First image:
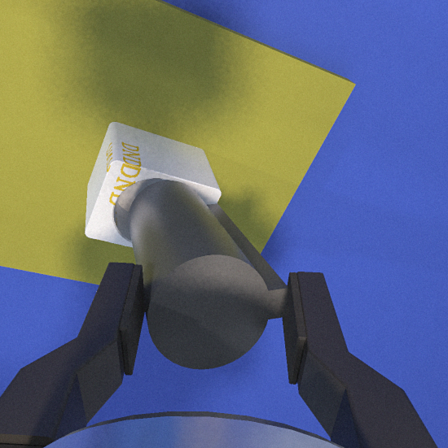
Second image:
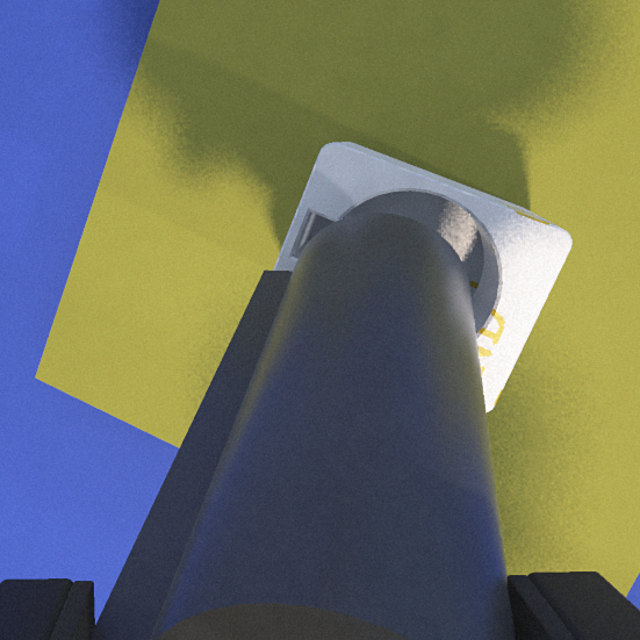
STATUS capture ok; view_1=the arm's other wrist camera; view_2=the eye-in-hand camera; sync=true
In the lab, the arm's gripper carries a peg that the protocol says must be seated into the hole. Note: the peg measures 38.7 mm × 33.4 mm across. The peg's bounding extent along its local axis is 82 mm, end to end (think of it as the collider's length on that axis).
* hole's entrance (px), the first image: (153, 213)
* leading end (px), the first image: (167, 218)
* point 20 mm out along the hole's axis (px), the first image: (158, 240)
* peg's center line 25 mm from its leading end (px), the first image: (176, 238)
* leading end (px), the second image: (378, 293)
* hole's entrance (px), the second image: (406, 278)
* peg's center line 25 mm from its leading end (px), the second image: (368, 367)
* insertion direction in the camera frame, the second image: [0.24, -0.12, 0.96]
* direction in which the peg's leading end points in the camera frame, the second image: [0.25, -0.37, 0.89]
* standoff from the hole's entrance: 7.0 mm
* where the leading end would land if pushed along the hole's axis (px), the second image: (379, 286)
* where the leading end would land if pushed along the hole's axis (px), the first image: (165, 209)
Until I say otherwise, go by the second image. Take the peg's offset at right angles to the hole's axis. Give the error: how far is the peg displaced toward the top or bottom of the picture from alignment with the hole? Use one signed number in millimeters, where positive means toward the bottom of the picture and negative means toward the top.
+1.9 mm
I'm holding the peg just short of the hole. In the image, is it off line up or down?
down
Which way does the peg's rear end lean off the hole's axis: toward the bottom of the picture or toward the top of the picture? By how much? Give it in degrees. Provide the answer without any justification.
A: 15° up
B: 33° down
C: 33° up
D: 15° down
D
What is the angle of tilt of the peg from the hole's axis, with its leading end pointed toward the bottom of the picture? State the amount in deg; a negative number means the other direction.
-15
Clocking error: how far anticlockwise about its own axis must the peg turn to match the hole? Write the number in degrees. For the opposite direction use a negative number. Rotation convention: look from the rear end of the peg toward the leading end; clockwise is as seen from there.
-22
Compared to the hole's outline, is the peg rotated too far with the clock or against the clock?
against
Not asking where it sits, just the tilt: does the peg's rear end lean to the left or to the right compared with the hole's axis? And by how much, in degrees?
1° left
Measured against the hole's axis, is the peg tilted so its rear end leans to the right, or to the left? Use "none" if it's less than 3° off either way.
none
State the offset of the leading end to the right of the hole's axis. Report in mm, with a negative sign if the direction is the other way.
-5.3
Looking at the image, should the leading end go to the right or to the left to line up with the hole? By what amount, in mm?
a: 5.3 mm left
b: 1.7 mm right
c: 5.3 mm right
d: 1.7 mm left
c
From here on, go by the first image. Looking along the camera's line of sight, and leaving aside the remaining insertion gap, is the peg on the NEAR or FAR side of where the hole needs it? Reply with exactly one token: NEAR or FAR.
NEAR
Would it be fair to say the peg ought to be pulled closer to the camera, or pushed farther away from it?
pushed
